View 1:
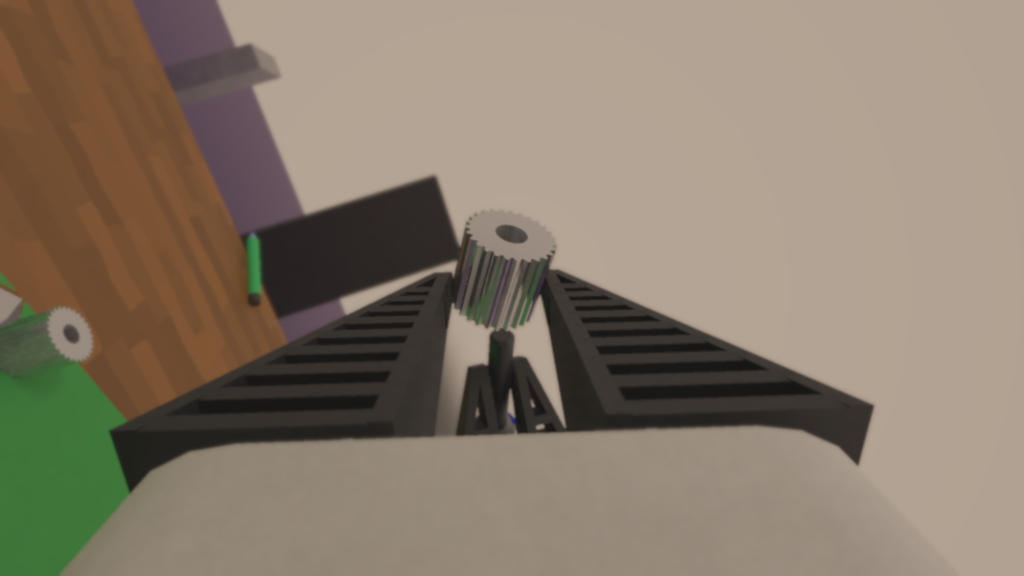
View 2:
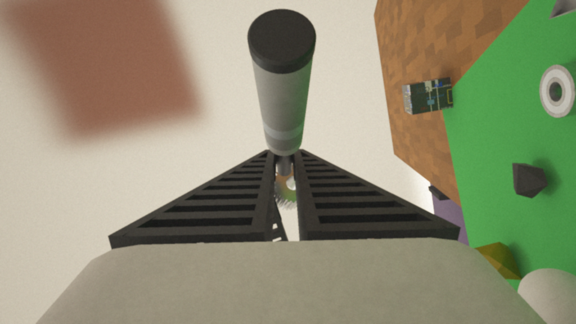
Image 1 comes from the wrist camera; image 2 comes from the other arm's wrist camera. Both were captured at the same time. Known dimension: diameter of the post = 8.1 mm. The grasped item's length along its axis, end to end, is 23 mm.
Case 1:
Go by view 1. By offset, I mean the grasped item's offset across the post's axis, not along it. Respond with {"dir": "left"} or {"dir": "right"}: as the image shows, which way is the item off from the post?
{"dir": "left"}
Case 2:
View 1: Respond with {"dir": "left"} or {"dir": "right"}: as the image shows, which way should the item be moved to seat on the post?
{"dir": "right"}
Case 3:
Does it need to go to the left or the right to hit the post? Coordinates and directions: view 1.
right
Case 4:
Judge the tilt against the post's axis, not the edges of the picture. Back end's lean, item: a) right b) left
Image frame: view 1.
a
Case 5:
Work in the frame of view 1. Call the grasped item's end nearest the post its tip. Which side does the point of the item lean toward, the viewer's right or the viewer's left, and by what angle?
The viewer's left, 10°
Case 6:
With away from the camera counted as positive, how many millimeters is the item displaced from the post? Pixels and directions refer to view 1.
-4.8 mm
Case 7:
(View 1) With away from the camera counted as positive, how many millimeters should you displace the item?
4.8 mm
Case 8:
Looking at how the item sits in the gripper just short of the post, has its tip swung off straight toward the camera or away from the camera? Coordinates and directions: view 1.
Its tip has swung 2° toward the camera.
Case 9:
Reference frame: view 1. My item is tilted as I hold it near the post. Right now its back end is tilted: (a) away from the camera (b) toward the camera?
a
